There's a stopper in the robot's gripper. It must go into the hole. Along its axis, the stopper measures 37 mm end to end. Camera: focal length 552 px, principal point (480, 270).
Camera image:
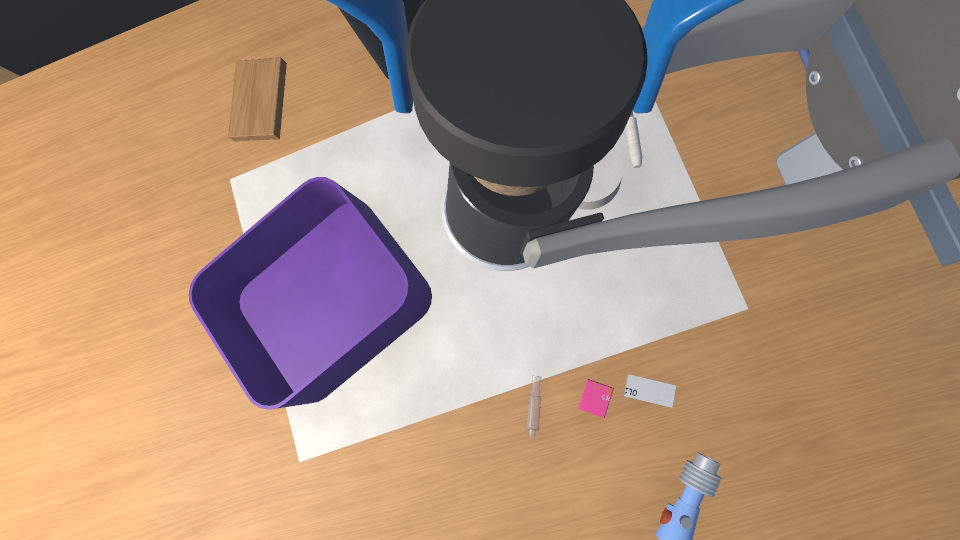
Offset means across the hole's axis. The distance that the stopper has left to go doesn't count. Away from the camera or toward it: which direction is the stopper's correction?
Away from the camera.
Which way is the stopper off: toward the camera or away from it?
Toward the camera, 5.9 mm.
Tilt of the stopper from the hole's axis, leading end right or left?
Right
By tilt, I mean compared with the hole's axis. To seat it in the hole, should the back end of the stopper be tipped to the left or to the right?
right
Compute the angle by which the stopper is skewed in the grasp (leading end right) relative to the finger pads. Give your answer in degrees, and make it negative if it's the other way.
0
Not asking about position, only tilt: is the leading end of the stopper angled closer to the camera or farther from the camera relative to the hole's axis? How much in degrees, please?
Closer, 1°
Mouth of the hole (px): (523, 159)
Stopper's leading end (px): (514, 150)
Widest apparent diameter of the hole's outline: 117 px
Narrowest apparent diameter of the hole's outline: 105 px
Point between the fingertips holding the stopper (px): (521, 98)
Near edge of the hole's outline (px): (505, 210)
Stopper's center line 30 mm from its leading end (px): (524, 70)
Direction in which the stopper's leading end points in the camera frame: [0.00, 0.31, 0.95]
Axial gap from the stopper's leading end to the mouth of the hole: 14.1 mm
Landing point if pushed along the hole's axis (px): (506, 174)
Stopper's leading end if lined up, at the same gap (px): (532, 133)
